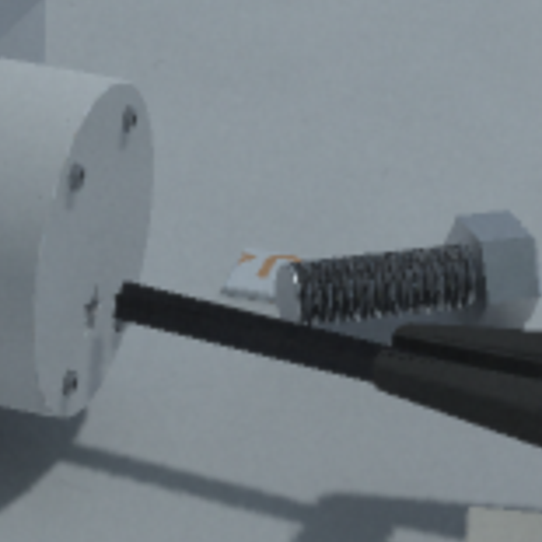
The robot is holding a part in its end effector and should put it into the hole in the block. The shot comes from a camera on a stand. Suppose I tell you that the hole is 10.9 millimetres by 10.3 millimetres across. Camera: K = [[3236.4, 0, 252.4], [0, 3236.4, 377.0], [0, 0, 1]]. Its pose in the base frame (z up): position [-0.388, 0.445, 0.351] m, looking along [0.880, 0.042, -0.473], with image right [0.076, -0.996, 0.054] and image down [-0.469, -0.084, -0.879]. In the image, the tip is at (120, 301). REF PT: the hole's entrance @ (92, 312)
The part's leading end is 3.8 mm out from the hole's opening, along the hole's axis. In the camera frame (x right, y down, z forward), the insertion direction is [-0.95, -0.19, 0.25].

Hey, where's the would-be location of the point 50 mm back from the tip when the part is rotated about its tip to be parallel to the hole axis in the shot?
(343, 344)
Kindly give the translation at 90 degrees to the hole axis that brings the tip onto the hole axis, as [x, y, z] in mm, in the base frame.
[-6.5, 1.6, -0.4]
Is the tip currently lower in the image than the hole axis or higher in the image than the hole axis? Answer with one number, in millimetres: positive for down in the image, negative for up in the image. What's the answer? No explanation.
-3.6
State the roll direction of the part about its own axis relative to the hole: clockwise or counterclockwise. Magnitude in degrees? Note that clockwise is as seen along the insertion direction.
Hard to tell from this view: somewhere between 29° clockwise and 11° counterclockwise. A closer look or another angle would help.
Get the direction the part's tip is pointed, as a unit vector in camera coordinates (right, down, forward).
[-0.92, -0.23, 0.32]
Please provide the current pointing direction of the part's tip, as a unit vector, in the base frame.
[0.32, 0.95, 0.00]
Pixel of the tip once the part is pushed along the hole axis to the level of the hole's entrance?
(103, 297)
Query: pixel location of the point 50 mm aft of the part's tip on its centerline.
(336, 354)
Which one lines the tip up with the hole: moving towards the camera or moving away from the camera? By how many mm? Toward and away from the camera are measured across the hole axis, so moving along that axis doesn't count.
Unclear from this view: probably between 11.0 mm towards and 0.0 mm. A closer look or another angle would help.
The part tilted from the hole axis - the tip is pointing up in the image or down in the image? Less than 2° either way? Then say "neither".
Up
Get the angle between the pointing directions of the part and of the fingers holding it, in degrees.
5°
